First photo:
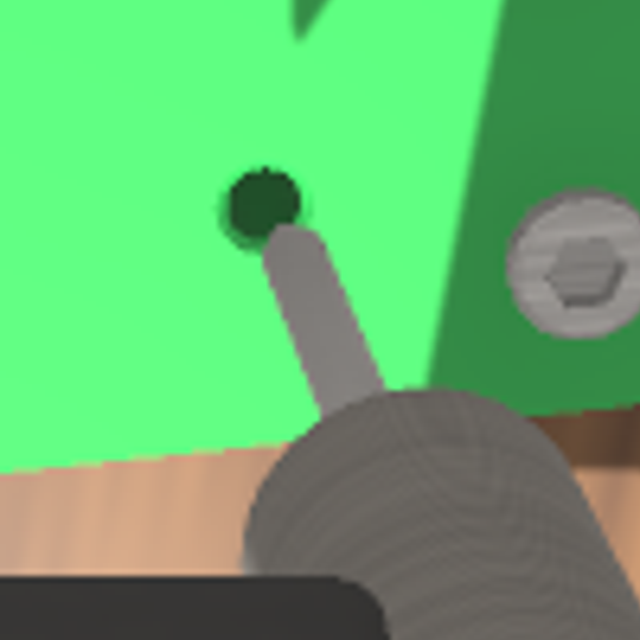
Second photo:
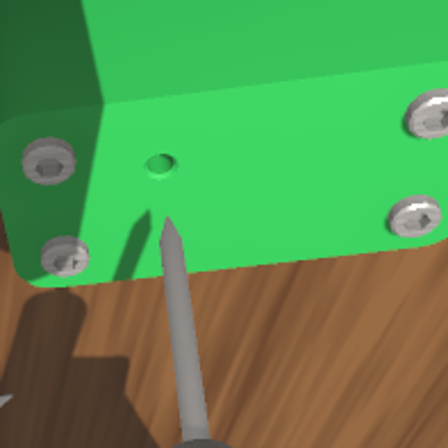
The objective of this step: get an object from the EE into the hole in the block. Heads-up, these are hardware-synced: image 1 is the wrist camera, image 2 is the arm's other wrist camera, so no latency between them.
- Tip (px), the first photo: [281, 226]
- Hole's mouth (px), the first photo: [264, 207]
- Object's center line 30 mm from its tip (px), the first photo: [429, 587]
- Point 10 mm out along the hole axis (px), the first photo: [294, 306]
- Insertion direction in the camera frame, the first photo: [0.03, -0.46, 0.89]
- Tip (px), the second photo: [167, 217]
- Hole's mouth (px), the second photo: [160, 166]
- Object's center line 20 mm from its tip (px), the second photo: [191, 397]
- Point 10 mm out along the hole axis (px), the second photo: [174, 243]
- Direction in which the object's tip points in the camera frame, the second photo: [0.00, -0.74, 0.67]
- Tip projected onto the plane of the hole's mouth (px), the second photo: [160, 175]
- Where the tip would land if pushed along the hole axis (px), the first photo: [265, 174]

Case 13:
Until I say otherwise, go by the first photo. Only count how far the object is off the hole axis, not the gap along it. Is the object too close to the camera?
Yes.

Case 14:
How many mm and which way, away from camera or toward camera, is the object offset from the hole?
1 mm toward the camera.

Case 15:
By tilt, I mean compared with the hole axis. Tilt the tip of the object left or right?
Right

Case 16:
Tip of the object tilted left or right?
Left
